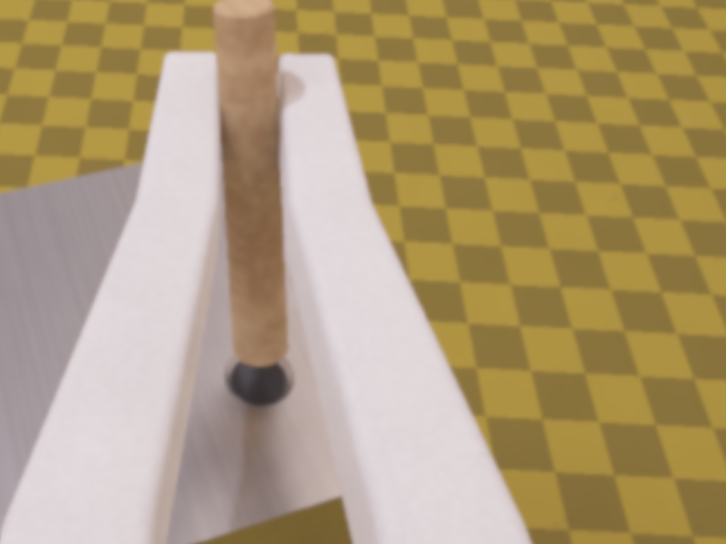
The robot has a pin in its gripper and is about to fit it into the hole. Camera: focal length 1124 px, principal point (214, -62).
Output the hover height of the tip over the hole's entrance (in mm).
4.0

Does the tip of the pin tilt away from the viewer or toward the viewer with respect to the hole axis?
toward

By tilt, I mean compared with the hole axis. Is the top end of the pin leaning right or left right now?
Left

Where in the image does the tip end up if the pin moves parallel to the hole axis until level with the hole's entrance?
(258, 370)

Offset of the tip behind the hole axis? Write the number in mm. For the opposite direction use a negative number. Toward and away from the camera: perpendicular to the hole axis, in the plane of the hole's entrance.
0.8

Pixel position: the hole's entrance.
(259, 375)

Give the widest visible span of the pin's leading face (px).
56

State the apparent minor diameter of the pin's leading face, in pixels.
35

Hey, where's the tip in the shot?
(260, 350)

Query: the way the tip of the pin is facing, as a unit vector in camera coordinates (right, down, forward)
[0.05, 0.96, 0.28]
